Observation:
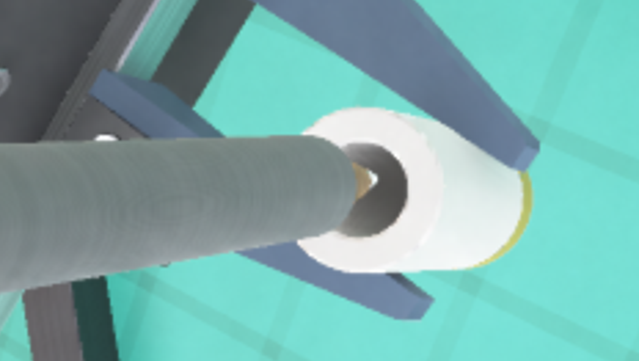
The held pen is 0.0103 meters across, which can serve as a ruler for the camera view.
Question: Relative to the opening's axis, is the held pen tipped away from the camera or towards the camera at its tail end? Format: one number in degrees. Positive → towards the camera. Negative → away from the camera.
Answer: 1
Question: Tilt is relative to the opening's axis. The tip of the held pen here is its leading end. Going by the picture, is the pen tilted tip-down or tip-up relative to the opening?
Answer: tip-up
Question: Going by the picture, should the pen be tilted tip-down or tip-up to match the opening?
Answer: tip-down
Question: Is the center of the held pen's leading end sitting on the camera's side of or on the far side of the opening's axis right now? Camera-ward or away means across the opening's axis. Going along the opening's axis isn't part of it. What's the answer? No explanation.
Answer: camera's side
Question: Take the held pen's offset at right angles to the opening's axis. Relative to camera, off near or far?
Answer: Near
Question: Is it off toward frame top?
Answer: Yes
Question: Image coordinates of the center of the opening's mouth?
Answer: [358, 189]
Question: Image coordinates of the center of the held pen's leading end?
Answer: [372, 179]
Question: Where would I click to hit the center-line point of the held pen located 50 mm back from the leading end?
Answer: [182, 199]
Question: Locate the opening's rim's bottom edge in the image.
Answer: [352, 237]
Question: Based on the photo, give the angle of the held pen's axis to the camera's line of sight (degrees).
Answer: 18°
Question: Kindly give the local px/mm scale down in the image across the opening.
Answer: 8.9
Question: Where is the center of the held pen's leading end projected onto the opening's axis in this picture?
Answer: [353, 189]
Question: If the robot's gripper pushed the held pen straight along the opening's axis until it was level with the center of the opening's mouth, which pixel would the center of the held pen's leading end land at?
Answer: [377, 179]
